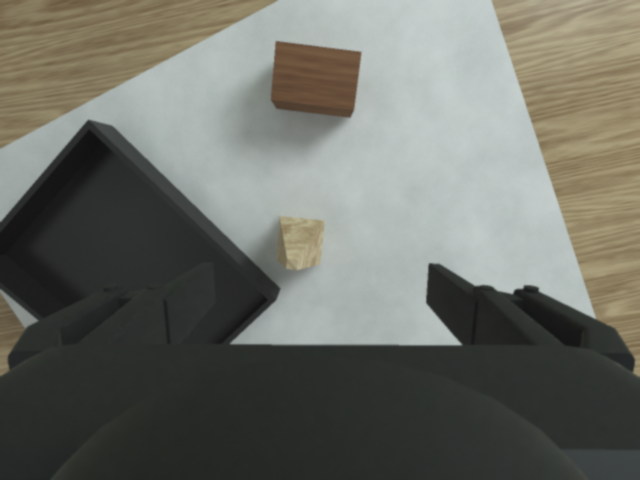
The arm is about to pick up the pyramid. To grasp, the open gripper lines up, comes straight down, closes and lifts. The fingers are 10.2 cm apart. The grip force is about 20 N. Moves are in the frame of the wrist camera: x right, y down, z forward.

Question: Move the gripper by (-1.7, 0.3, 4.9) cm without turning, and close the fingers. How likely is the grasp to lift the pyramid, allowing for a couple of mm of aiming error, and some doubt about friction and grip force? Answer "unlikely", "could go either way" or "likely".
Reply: could go either way

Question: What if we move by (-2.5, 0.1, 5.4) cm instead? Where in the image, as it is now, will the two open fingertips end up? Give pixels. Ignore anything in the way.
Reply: (202, 273) and (360, 273)

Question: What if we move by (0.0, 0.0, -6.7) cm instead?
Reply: (133, 315) and (509, 317)

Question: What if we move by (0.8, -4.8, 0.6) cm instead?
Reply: (234, 184) and (438, 185)
